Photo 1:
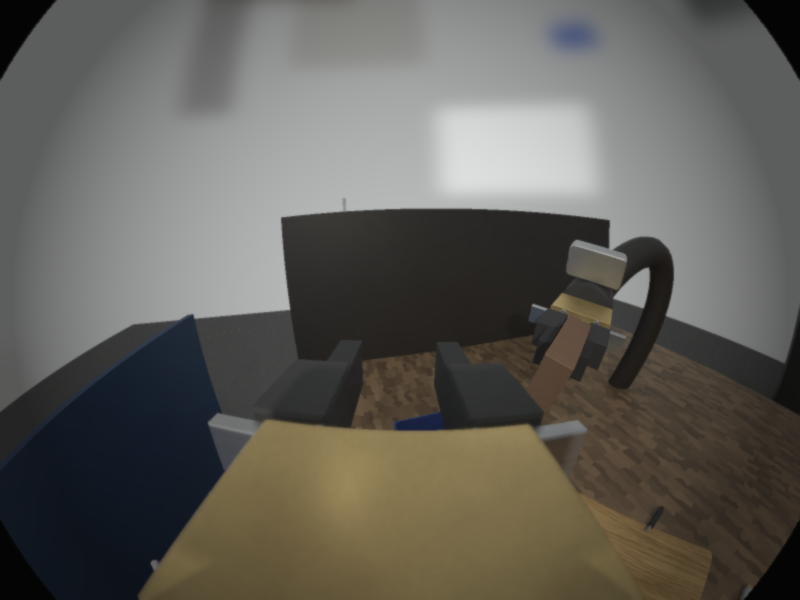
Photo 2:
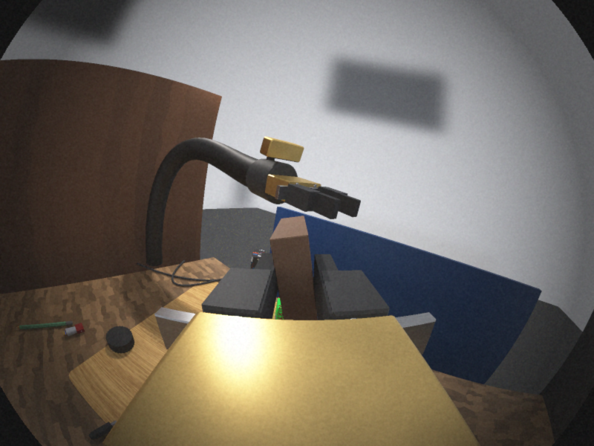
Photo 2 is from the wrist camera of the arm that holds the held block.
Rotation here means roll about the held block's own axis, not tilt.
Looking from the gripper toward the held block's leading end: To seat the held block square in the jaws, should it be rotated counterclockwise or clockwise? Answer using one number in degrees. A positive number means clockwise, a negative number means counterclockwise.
8
